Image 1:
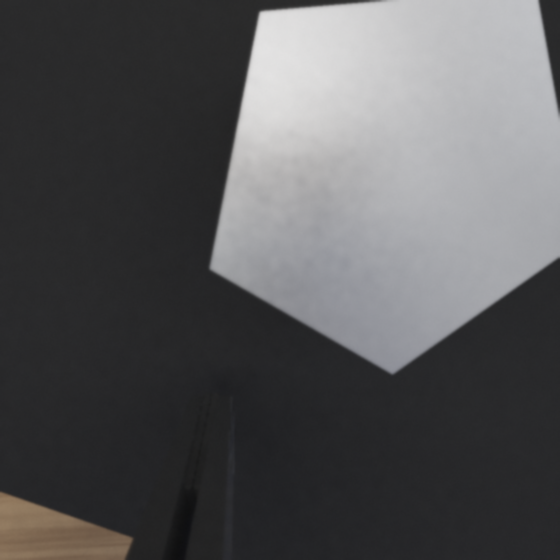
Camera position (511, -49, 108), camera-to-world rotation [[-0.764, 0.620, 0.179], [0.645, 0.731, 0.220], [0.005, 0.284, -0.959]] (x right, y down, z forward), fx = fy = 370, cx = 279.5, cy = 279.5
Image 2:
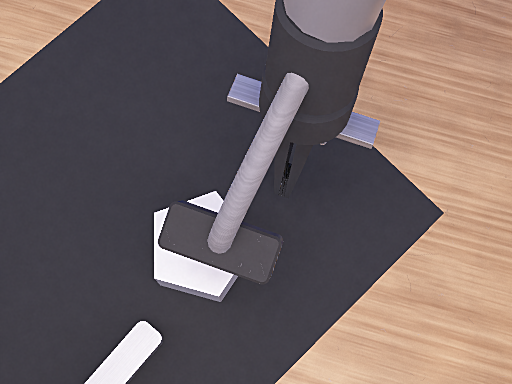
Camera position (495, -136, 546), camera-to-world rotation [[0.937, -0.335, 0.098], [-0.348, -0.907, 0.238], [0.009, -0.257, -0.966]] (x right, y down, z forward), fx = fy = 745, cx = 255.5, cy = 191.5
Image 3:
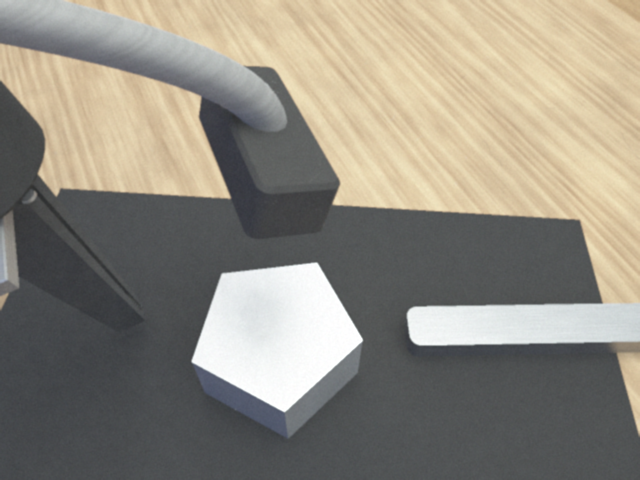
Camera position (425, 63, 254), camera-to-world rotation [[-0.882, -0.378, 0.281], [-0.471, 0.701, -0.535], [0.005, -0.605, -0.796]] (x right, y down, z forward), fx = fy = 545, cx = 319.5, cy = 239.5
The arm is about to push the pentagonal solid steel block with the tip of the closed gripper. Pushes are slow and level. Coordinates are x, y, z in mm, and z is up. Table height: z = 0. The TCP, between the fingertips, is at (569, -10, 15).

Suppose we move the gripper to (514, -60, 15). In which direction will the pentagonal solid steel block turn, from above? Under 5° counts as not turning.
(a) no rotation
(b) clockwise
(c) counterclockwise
b

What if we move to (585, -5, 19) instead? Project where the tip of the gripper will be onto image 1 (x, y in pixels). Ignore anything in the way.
(183, 460)

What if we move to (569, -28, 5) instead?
(176, 350)

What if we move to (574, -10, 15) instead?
(199, 420)

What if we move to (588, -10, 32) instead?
(145, 495)

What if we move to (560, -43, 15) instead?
(152, 311)

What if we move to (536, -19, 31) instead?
(279, 346)
